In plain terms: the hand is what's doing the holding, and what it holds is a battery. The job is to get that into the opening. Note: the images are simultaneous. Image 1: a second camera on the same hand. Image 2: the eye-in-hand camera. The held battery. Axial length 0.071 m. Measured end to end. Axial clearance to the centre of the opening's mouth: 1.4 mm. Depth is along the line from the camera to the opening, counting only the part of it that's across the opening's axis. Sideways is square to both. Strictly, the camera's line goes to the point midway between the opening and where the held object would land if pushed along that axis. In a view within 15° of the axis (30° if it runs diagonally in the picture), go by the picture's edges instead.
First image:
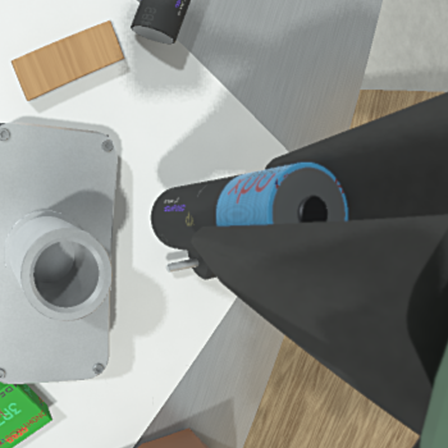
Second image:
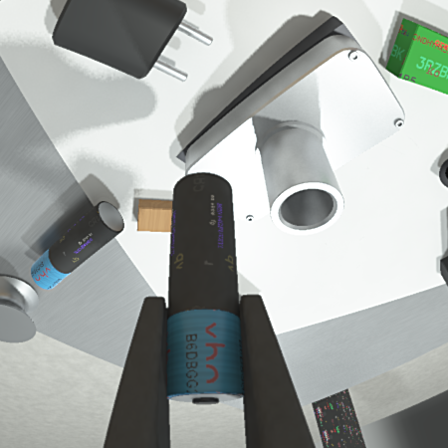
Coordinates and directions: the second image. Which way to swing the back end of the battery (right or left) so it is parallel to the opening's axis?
Right

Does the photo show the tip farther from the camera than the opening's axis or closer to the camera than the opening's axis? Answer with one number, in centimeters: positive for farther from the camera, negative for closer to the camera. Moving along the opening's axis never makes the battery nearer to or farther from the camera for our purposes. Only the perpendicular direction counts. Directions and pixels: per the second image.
-1.9

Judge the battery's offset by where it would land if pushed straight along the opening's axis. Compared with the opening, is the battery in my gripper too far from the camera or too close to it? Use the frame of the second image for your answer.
It's too close to the camera.

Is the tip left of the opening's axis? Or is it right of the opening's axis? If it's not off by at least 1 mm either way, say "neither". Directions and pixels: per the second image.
Left

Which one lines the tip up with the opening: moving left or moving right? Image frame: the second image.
Right

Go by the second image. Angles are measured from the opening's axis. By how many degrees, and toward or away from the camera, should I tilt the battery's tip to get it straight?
7.3 degrees, away from the camera.
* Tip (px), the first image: (179, 217)
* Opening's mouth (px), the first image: (67, 275)
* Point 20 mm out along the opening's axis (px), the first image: (84, 291)
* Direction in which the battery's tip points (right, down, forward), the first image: [-0.50, 0.11, 0.86]
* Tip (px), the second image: (203, 191)
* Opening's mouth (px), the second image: (307, 210)
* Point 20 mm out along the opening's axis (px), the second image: (318, 250)
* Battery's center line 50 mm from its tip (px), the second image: (203, 328)
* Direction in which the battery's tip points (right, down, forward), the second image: [-0.05, -0.91, 0.41]
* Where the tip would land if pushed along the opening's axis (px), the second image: (203, 188)
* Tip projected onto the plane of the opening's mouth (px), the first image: (177, 217)
